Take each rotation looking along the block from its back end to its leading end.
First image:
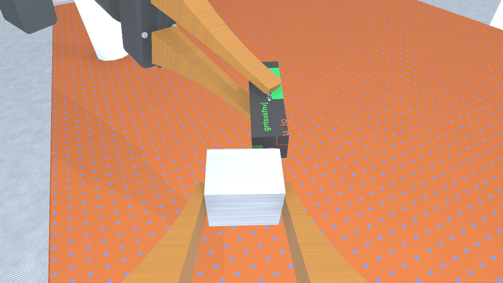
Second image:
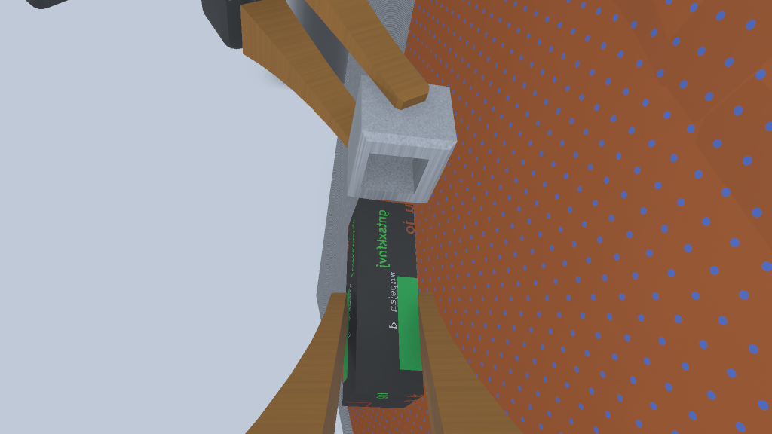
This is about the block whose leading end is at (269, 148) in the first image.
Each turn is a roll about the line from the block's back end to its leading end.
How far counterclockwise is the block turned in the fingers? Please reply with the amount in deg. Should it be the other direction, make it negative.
-14.5

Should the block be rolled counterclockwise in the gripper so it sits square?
yes
